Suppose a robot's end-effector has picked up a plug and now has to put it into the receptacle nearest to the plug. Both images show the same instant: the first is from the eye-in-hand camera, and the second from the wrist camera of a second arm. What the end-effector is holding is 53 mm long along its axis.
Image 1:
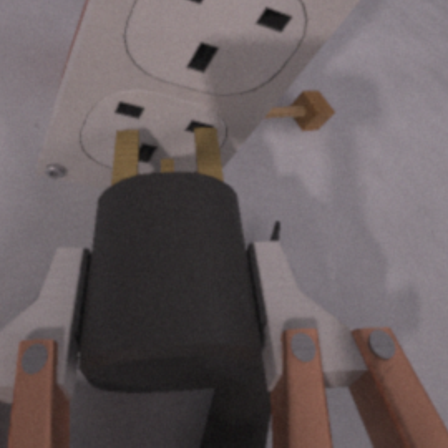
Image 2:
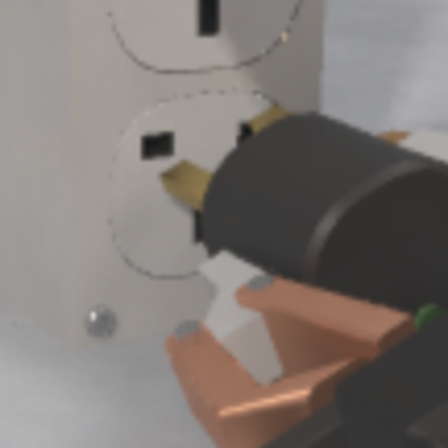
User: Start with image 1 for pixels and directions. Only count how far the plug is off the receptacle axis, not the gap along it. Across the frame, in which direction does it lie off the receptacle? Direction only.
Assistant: right
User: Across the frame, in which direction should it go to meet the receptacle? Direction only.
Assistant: left
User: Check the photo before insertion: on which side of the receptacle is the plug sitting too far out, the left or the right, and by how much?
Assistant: The right, 4.0 mm
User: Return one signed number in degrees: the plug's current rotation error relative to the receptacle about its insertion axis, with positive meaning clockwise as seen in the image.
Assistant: -23
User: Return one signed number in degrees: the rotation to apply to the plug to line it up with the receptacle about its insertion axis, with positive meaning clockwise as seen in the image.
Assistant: 23
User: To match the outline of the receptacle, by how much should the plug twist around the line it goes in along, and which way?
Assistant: Clockwise, 23°.
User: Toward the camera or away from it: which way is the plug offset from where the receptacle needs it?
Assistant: Away
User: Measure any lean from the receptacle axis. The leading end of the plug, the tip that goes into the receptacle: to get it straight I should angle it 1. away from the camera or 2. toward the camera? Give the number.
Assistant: 1
